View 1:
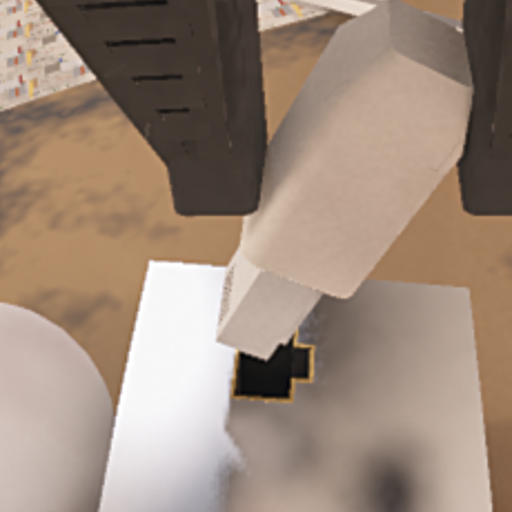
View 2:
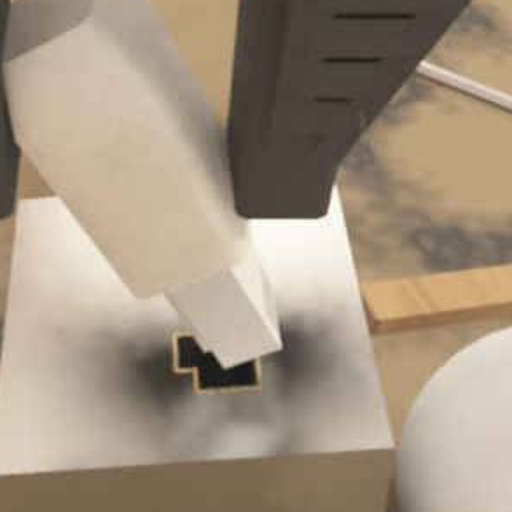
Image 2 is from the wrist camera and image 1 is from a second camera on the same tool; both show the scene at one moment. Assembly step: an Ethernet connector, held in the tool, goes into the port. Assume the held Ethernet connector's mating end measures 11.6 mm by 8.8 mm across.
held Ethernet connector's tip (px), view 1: [244, 315]
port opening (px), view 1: [265, 360]
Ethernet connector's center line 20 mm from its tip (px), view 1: [319, 202]
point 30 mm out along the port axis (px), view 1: [278, 169]
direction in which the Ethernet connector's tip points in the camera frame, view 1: [-0.48, 0.57, 0.66]
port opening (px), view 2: [224, 349]
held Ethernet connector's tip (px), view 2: [249, 321]
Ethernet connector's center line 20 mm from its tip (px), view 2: [168, 197]
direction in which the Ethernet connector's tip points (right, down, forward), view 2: [0.48, 0.58, 0.66]
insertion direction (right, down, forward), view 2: [0.12, 0.66, 0.75]
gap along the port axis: 6.2 mm
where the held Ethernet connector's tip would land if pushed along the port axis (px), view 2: [250, 357]
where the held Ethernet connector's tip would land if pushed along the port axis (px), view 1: [243, 348]
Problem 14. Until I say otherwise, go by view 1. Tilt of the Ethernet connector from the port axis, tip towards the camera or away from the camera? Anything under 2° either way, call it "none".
none
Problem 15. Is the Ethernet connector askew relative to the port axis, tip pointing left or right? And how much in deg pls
22° left
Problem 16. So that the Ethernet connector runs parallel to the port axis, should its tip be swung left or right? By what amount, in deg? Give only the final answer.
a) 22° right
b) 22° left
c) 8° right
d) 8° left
a
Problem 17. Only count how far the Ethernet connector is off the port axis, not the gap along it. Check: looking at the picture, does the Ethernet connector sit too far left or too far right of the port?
Too far left
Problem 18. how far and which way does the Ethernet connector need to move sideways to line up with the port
2.8 mm right
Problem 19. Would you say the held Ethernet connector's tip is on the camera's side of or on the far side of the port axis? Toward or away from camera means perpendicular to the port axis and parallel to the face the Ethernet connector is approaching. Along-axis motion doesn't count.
far side
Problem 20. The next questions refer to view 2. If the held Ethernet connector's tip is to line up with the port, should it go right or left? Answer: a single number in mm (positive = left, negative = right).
2.9
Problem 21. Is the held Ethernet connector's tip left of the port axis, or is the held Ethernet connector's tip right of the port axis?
right
